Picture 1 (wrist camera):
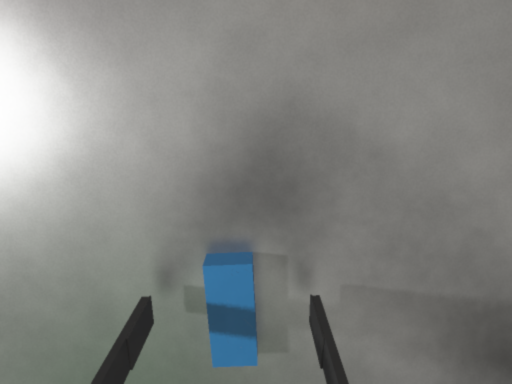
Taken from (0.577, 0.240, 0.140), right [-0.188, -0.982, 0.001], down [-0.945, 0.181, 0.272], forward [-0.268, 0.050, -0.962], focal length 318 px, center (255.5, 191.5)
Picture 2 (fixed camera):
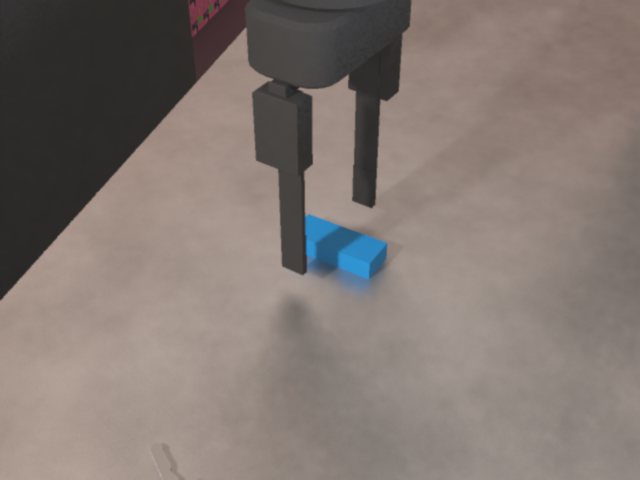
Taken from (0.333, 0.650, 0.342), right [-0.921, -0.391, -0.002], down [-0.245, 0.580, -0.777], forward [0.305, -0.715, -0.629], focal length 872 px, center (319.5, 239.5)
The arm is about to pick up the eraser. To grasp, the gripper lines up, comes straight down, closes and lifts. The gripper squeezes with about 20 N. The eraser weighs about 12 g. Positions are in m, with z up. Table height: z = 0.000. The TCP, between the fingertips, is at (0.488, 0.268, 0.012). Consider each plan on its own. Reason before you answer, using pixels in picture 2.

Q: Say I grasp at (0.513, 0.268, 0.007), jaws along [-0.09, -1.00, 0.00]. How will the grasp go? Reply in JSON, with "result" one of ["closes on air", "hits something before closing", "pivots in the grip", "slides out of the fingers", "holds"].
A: Open fingertips: (263, 266) and (321, 201)
Their height above the table: 0.007 m
Way in: clear.
The fingers overlap it by 0.005 m from their tips.
Width at the pads: 0.021 m
Once gripped, the pads press on it head-on.
Weight: about 12 g
Center of mass: (337, 245), 0.026 m horizontally from the middle of where it's gripped
The pads can hold that.
Answer: {"result": "holds"}

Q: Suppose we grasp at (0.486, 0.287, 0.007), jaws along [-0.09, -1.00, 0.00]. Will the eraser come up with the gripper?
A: Open fingertips: (292, 298) and (349, 227)
Their height above the table: 0.007 m
Way in: clear.
The fingers overlap it by 0.005 m from their tips.
Width at the pads: 0.022 m
Once gripped, the pads press on it head-on.
Weight: about 12 g
Center of mass: (337, 245), 0.001 m horizontally from the middle of where it's gripped
The pads can hold that.
Answer: Yes

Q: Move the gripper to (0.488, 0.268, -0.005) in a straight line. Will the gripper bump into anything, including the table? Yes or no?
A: Path of the gripper's tip: (330, 235) to (330, 256)
Height above the table: 0.012 m to -0.005 m
After 0.013 m, a finger hits the table at (352, 216).
Answer: Yes

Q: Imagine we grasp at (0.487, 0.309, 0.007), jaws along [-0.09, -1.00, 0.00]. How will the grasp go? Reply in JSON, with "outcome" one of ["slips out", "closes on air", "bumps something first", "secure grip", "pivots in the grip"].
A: Open fingertips: (273, 322) and (334, 247)
Their height above the table: 0.007 m
Way in: a finger hits the eraser at (324, 237).
Answer: {"outcome": "bumps something first"}

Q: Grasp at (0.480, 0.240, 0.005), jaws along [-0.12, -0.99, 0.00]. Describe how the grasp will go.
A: Open fingertips: (331, 253) and (385, 191)
Their height above the table: 0.005 m
Way in: a finger hits the eraser at (341, 248).
Answer: A finger hits the eraser on the way in.
